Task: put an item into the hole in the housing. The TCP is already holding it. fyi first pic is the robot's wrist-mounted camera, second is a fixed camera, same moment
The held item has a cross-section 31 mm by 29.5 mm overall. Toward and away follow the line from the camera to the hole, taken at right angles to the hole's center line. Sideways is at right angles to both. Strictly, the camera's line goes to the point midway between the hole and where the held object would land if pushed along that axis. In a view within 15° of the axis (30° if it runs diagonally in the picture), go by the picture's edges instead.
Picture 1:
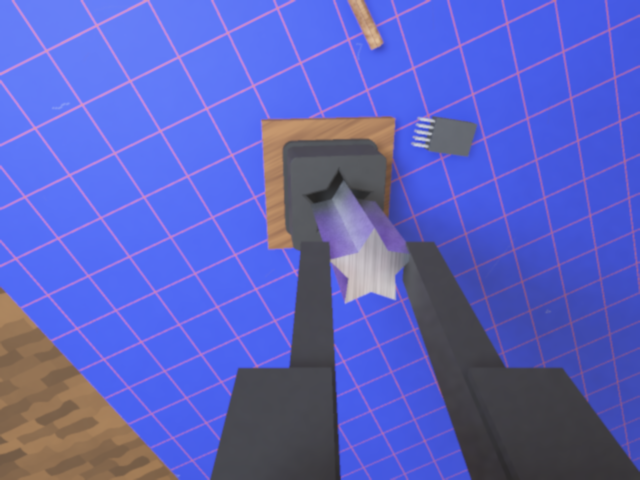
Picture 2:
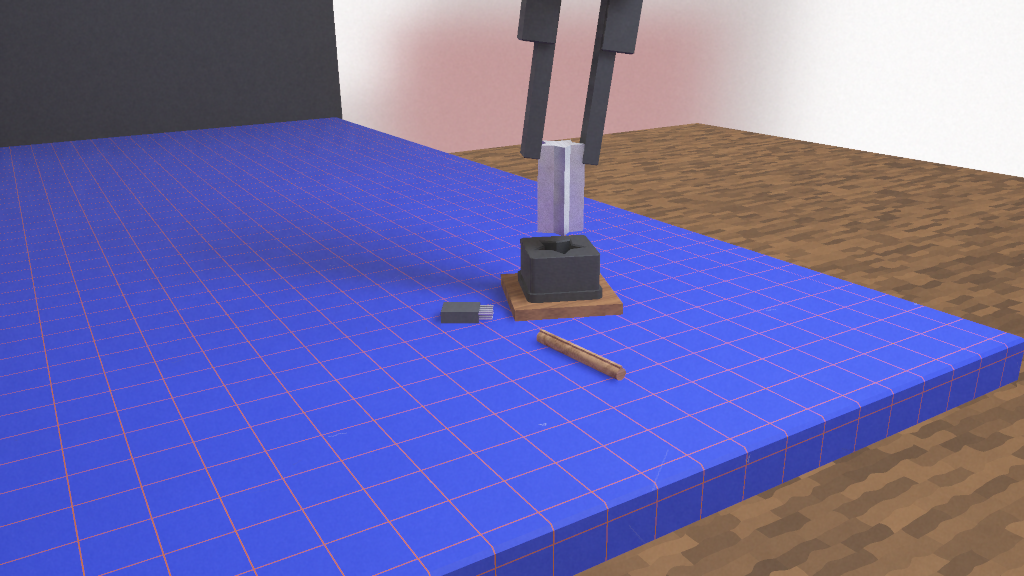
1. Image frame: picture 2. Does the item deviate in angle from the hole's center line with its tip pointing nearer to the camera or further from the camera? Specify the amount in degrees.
0.1° nearer
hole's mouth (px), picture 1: [338, 204]
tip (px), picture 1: [342, 213]
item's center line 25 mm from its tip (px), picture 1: [353, 233]
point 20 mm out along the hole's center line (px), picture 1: [346, 219]
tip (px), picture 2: [559, 229]
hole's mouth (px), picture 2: [558, 245]
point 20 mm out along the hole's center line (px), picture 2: [559, 217]
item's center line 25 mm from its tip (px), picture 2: [559, 193]
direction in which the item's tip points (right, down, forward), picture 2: [0.01, 0.94, 0.34]
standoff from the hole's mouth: 11.3 mm
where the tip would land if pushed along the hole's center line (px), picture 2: [558, 245]
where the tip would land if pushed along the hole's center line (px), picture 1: [338, 205]
